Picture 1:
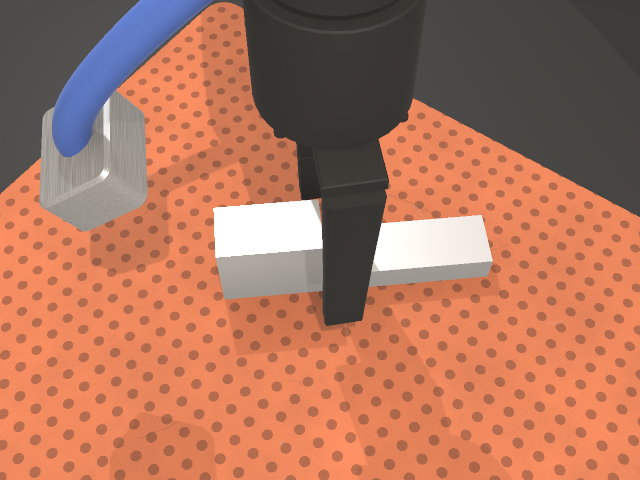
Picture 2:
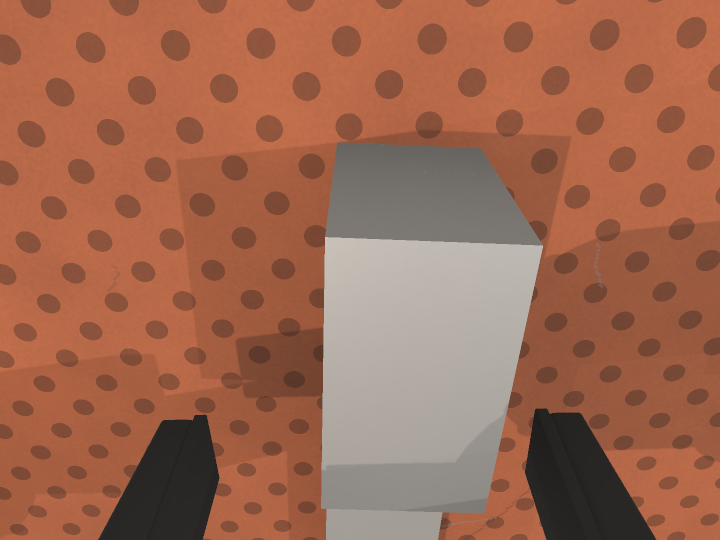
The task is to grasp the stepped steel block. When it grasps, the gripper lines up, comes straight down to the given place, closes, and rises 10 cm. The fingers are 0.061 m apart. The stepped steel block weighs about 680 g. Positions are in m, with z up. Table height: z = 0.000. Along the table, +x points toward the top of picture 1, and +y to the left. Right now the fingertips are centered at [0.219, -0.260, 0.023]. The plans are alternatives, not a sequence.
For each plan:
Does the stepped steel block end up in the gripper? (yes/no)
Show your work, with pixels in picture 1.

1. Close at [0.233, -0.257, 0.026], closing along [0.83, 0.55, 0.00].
Open fingertips: [288, 180] and [359, 269]
Their height above the table: 0.026 m
Way in: clear.
The fingers overlap it by 0.015 m from their tips.
They meet a corner or a slope.
That's too steep for friction to hold.
Answer: no

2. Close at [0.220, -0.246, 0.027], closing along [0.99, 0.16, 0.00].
Open fingertips: [288, 192] and [308, 301]
Their height above the table: 0.027 m
Way in: clear.
The fingers overlap it by 0.014 m from their tips.
Width at the pads: 0.027 m
Once gripped, the pads press on it head-on.
Weight: about 680 g
Center of mass: [322, 251], 0.012 m horizontally from the middle of where it's gripped
The pads can hold that.
Answer: yes

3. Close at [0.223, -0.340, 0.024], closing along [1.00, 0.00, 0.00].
Open fingertips: [490, 190] and [504, 300]
Their height above the table: 0.024 m
Way in: clear.
Between the pads: nothing. They close 0.009 m short of it.
Answer: no

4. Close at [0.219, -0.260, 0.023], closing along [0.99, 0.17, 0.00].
Open fingertips: [318, 198] and [340, 308]
Their height above the table: 0.023 m
Way in: clear.
The fingers overlap it by 0.018 m from their tips.
Width at the pads: 0.026 m
Once gripped, the pads press on it head-on.
Weight: about 680 g
Center of mass: [322, 251], 0.002 m horizontally from the middle of where it's gripped
The pads can hold that.
Answer: yes

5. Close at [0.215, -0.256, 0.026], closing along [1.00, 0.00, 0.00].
Open fingertips: [321, 202] and [321, 315]
Their height above the table: 0.026 m
Way in: clear.
The fingers overlap it by 0.015 m from their tips.
Width at the pads: 0.027 m
Once gripped, the pads press on it head-on.
Weight: about 680 g
Center of mass: [322, 251], 0.003 m horizontally from the middle of where it's gripped
The pads can hold that.
Answer: yes

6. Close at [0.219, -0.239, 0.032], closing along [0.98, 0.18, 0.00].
Open fingertips: [273, 188] and [293, 298]
Their height above the table: 0.032 m
Way in: clear.
The fingers overlap it by 0.009 m from their tips.
Width at the pads: 0.027 m
Once gripped, the pads press on it head-on.
Weight: about 680 g
Center of mass: [322, 251], 0.019 m horizontally from the middle of where it's gripped
The pads can hold that.
Answer: yes
